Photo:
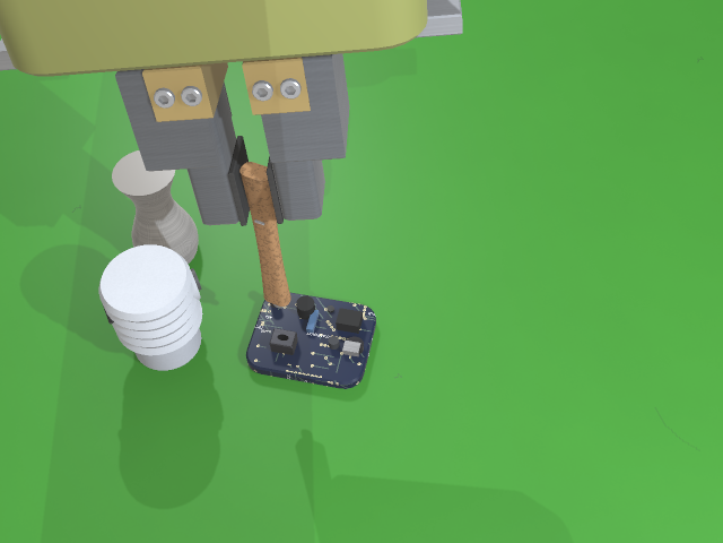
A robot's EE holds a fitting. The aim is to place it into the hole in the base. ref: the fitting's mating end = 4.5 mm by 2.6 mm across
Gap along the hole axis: 2.1 cm
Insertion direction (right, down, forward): [0.03, 0.59, 0.80]

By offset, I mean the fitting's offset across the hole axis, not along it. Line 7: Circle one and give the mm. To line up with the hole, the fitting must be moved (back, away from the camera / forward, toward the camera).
Forward, toward the camera, 1 mm

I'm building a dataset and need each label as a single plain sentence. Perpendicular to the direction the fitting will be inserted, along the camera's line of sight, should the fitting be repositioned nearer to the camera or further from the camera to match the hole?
It should be repositioned nearer to the camera.

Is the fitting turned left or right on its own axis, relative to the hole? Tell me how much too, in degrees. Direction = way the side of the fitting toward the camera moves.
Can't tell exactly from this view: somewhere between 24.0° left and 5.0° right. I'd look again from closer, or from another side.
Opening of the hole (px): (283, 337)

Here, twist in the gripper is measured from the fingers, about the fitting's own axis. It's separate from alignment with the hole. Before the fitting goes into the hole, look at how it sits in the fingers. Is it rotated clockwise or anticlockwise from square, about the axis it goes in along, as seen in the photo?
It's rotated clockwise from square.

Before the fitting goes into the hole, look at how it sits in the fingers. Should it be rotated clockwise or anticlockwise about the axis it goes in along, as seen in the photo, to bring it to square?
It should be rotated anticlockwise.
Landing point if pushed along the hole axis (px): (284, 334)
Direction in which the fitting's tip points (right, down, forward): [0.02, 0.59, 0.80]
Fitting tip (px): (278, 305)
